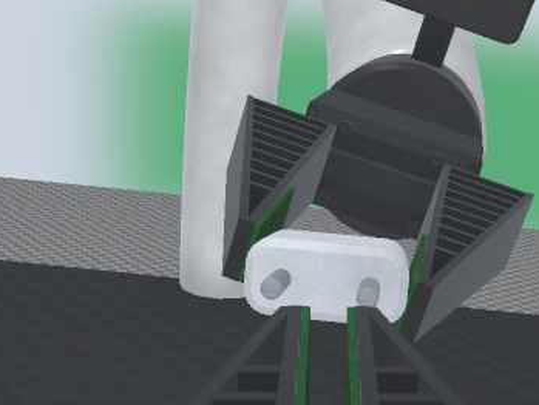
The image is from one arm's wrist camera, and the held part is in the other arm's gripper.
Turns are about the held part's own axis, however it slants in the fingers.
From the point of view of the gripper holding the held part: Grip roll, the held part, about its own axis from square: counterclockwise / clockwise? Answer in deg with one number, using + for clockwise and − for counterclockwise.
14
